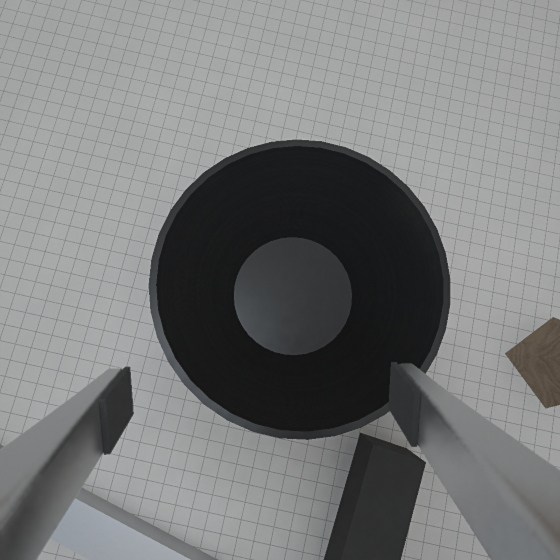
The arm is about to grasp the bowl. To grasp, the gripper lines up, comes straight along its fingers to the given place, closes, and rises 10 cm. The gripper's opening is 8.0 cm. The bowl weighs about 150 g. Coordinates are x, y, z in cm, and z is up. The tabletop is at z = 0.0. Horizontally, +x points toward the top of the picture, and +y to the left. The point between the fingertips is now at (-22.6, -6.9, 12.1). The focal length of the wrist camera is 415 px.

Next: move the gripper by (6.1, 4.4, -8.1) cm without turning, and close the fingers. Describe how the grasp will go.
It swings in the fingers, since they grip too far from its center of mass.
